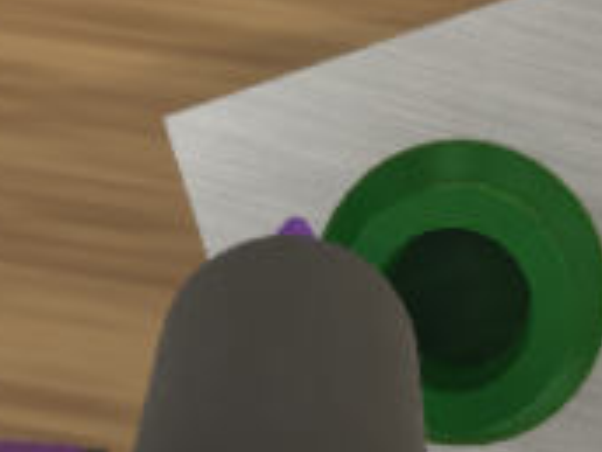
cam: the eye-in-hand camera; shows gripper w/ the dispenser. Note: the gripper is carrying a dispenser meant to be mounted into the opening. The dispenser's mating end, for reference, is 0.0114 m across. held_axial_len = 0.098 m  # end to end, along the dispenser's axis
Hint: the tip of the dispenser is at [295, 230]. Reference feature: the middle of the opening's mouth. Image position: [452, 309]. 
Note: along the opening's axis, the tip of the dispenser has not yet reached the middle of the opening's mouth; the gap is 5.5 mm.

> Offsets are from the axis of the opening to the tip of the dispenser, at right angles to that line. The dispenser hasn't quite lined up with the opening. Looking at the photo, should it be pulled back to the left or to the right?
It should be pulled back to the right.
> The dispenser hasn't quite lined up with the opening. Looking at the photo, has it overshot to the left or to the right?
It has overshot to the left.
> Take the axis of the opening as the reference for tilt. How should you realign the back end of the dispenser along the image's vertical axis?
Tilt it up
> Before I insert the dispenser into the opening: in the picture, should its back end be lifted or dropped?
Lifted
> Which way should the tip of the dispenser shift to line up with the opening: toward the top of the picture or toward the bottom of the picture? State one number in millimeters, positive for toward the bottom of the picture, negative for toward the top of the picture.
6
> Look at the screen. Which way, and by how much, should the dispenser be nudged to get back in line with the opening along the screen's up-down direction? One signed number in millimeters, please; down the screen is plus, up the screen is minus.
+6 mm
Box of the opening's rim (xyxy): [371, 227, 533, 393]
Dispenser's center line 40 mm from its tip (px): [285, 392]
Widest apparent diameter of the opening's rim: 167 px
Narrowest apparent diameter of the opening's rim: 161 px
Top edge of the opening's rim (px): [451, 227]
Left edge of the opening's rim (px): [371, 309]
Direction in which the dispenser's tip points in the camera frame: [0.01, -0.04, 1.00]
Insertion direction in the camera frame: [0.07, 0.20, 0.98]
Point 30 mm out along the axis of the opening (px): [443, 329]
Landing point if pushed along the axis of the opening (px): [301, 229]
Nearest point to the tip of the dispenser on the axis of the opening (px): [450, 313]
